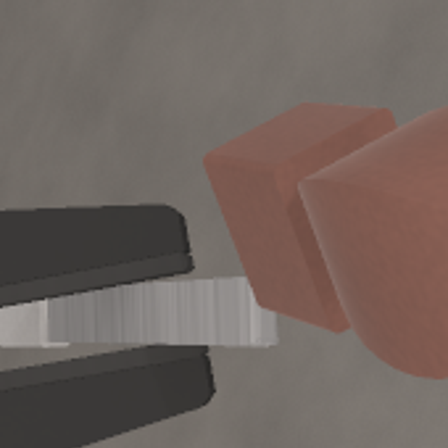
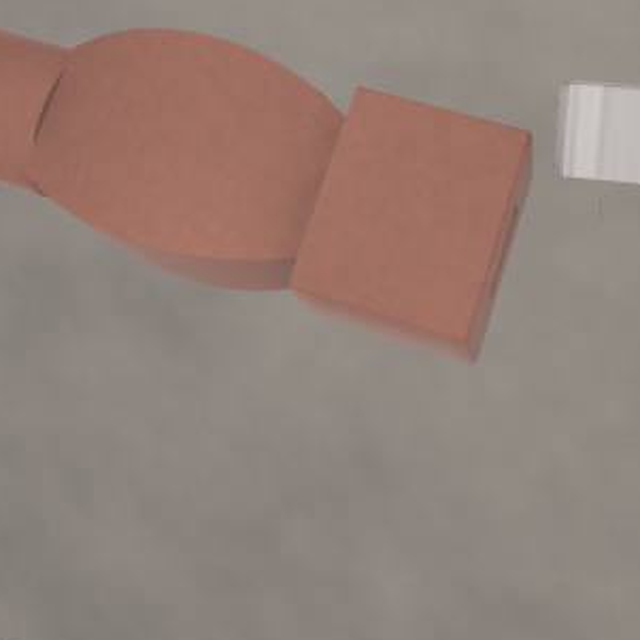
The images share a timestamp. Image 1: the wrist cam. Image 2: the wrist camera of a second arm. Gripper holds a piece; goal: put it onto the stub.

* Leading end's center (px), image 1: [283, 205]
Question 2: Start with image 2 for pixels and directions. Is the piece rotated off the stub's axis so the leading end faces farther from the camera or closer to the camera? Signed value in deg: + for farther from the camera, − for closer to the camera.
2.5
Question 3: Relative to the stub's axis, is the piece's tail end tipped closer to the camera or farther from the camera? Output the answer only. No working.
Closer
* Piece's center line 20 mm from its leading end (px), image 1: [409, 231]
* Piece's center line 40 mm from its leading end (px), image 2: [27, 112]
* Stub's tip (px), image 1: [267, 310]
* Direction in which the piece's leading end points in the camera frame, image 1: [-0.37, -0.17, 0.91]
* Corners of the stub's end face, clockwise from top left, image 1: [255, 278], [277, 278], [279, 343], [257, 343]
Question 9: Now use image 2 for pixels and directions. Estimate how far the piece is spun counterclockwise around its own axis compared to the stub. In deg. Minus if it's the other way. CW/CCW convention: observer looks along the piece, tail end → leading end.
26.5
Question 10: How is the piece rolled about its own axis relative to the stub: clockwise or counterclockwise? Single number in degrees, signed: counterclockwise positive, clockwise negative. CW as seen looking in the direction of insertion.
26.5
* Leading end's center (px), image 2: [503, 252]
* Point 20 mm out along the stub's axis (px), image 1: [391, 308]
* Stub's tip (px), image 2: [558, 127]
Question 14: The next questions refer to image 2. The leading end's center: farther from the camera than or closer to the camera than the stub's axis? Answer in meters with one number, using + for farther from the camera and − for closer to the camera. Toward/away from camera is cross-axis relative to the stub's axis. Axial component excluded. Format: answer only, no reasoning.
0.002
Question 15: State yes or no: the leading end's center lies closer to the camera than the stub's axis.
No
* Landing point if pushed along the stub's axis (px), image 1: [265, 208]
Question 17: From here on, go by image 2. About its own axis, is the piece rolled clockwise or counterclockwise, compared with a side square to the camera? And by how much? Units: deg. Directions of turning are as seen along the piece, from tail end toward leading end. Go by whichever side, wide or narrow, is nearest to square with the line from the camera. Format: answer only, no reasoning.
Counterclockwise, 11.5°
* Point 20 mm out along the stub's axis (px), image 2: [291, 104]
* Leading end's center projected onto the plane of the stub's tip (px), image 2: [548, 258]
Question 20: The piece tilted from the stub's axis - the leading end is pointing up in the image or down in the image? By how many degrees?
Down, 10.0°
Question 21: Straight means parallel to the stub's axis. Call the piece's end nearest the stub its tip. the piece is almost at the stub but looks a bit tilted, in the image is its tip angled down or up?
its tip is angled down.
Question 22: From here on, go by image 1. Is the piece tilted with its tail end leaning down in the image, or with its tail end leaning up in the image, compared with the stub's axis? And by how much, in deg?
Down, 10.2°
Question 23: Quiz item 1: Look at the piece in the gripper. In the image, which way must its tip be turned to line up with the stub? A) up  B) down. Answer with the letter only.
B
